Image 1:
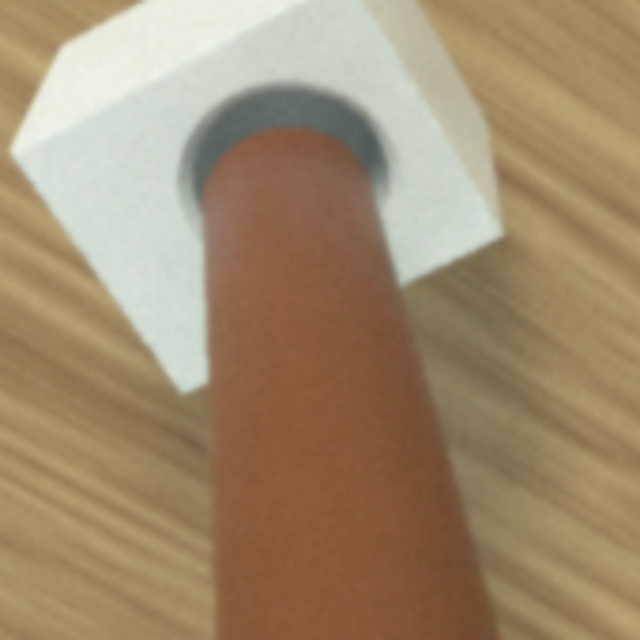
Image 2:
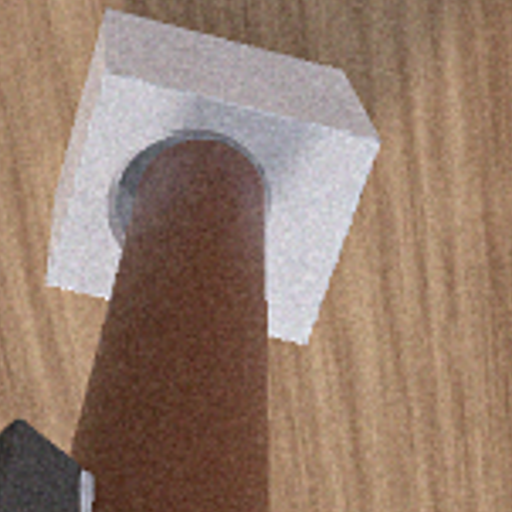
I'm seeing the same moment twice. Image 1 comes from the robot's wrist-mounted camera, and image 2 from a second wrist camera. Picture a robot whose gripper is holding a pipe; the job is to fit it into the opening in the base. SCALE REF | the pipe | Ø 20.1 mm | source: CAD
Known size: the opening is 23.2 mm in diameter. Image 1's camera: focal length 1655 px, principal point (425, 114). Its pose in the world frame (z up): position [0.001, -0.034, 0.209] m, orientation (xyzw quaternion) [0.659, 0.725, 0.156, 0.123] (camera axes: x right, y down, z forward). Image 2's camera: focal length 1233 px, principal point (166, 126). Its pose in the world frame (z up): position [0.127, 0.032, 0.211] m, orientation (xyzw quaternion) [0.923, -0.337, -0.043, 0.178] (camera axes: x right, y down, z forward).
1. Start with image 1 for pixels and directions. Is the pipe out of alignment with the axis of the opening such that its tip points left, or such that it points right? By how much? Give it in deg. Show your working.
Tip at (288, 208)
50 mm back along its center line: (324, 434)
If it were straight, that would be at (260, 459)
The difference has a component of 60.5 px right
At about 11.42 px/mm, that's 60.5 / 11.42 = 5.3 mm
Its back end leans asin(5.3 / 50) = 6° that way, so its tip points left
Answer: left, 6°

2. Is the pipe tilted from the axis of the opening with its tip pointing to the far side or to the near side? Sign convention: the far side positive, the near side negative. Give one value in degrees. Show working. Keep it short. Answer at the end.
Tip at (288, 208)
50 mm back along its center line: (324, 434)
If it were straight, that would be at (260, 459)
The difference has a component of 28.8 px to the near side
At about 9.63 px/mm, that's 28.8 / 9.63 = 3.0 mm
Its back end leans asin(3.0 / 50) = 3° that way, so its tip points to the far side
Answer: +3

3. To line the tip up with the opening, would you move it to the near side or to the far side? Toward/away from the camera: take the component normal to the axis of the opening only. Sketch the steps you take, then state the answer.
Image 1: tip at (288, 208), opening at (290, 185)
Image 2: tip at (201, 200), opening at (189, 205)
Let g be the gap along the axis, d the offset away from image 1's camera, and s the offset to the right in image 1
s ≈ 0.1 mm
In image 1 it looks 2.7 mm out along the axis: 0.43 g + 0.9 d = 2.7
In image 2 it looks -0.6 mm out along the axis: 0.42 g - 0.46 d - 0.79 s = -0.6
Solving: g = 1.3 mm, d = 2.4 mm
Answer: near side
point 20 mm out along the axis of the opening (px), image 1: (280, 266)
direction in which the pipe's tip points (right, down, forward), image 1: [-0.14, -0.34, 0.93]
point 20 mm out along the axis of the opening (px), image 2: (197, 264)
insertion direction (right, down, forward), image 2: [-0.04, -0.36, 0.93]
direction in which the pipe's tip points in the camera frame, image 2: [0.07, -0.31, 0.95]
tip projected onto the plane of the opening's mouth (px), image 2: (200, 196)
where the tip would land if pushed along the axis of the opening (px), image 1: (289, 203)
